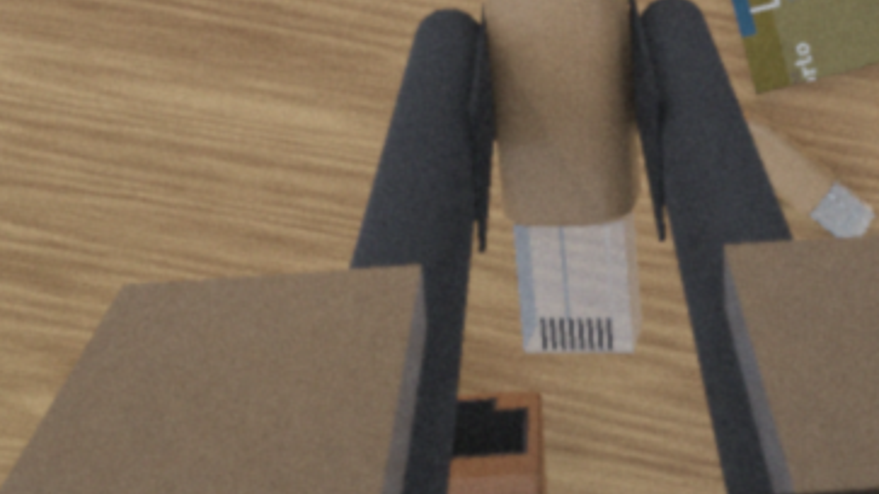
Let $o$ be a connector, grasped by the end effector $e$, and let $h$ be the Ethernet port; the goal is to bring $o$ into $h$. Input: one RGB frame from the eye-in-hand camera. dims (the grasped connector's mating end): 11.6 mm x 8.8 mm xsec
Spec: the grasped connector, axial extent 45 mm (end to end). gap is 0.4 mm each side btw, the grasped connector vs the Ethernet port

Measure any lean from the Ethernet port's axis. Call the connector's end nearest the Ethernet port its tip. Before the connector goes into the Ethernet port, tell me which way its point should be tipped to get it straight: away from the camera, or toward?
Away
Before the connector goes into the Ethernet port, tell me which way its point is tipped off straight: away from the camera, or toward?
Toward
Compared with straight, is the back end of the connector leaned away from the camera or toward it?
Away from the camera
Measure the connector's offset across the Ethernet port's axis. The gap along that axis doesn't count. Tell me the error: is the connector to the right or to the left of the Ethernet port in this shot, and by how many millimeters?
To the right, 13.2 millimeters
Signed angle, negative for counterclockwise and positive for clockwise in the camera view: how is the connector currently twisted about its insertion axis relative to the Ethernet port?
12°
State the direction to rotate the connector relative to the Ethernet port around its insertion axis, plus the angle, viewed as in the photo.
counterclockwise, 12°
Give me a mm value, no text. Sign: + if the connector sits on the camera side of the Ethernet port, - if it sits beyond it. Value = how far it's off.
-7.1
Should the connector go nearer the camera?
Yes
